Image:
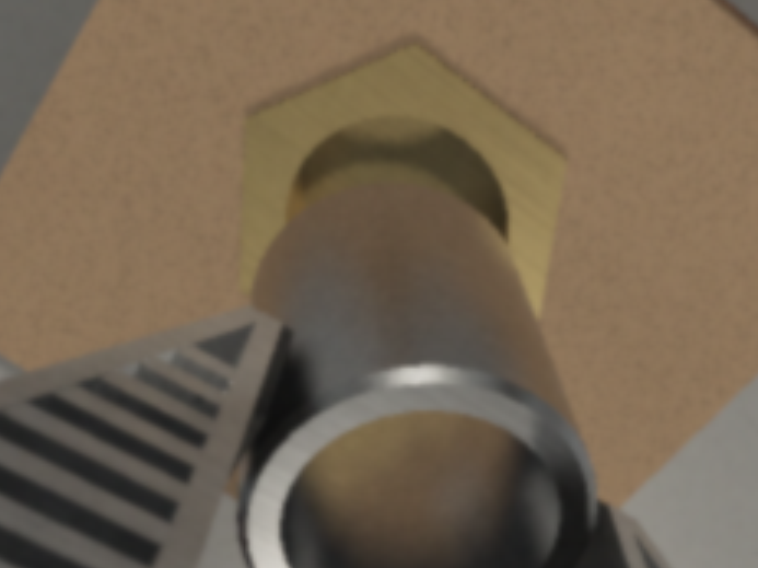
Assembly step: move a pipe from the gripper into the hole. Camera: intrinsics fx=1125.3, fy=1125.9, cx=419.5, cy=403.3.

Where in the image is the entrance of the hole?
[396, 227]
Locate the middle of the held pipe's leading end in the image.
[387, 310]
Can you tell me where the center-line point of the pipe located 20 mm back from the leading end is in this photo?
[398, 386]
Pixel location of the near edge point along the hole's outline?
[422, 119]
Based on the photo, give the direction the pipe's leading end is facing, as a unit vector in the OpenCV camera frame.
[-0.10, -0.54, 0.84]
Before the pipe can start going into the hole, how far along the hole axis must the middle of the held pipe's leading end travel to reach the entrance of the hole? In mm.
43 mm
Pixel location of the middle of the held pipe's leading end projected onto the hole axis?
[369, 335]
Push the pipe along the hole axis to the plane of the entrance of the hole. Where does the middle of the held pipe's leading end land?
[410, 206]
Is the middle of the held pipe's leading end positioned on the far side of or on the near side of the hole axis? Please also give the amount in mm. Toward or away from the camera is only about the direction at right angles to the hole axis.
4 mm to the near side
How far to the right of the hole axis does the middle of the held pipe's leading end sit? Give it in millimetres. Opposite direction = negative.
+2
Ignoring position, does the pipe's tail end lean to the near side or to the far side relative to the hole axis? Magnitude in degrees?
1 deg to the far side
